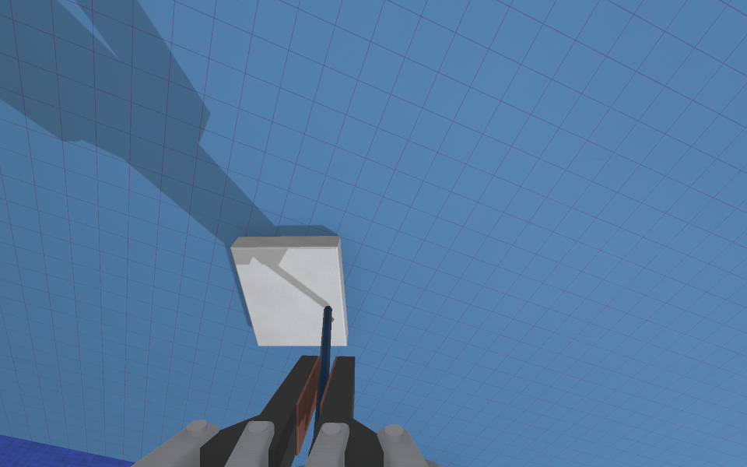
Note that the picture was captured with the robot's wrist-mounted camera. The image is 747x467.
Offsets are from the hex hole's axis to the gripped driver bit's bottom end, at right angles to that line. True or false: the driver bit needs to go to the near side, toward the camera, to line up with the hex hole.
False
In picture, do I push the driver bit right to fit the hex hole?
Yes
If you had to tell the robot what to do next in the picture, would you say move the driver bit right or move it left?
I'd say move it right.
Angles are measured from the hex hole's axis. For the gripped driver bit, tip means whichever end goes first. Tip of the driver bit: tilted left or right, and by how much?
Left by 5°
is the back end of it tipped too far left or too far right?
right
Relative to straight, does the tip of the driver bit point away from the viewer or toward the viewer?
away
